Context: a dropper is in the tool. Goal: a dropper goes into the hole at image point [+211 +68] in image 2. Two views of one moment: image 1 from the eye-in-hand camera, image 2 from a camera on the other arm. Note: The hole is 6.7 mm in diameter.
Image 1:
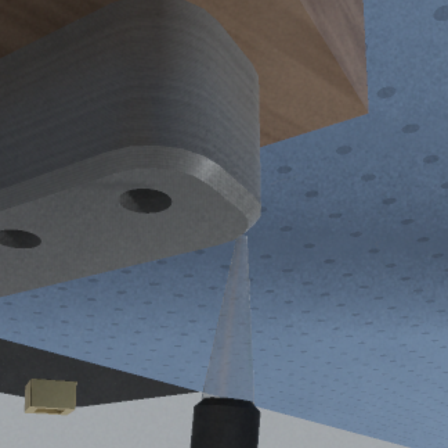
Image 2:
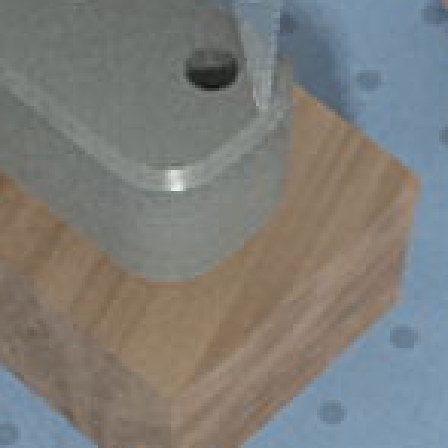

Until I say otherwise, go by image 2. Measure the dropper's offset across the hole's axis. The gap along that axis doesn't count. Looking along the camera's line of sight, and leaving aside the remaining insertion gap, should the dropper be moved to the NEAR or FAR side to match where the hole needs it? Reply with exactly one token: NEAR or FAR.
FAR

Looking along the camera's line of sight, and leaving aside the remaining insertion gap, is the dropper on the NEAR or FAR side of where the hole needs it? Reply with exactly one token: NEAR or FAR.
NEAR

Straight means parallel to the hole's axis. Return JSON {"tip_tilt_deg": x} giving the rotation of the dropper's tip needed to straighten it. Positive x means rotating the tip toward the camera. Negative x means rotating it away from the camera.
{"tip_tilt_deg": -4}

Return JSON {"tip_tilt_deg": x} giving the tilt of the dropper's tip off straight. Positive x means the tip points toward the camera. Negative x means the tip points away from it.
{"tip_tilt_deg": 4}

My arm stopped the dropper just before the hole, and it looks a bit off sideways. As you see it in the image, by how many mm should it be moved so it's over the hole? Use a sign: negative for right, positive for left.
+6 mm

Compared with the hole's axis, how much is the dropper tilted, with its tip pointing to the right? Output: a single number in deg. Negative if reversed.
5
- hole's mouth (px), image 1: (145, 201)
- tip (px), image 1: (242, 236)
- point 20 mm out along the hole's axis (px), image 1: (142, 358)
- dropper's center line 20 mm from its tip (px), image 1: (227, 403)
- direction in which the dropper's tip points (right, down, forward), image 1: [0.09, -0.99, 0.13]
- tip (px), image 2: (262, 108)
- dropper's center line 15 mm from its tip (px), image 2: (257, 10)
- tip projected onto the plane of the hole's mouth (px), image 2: (260, 140)
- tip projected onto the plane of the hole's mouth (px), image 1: (241, 190)
